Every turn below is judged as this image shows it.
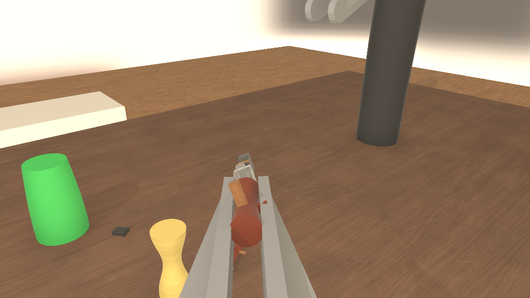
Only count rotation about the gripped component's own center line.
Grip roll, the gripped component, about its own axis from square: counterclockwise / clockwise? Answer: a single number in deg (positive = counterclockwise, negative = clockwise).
+19
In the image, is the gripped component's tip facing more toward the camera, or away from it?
Away
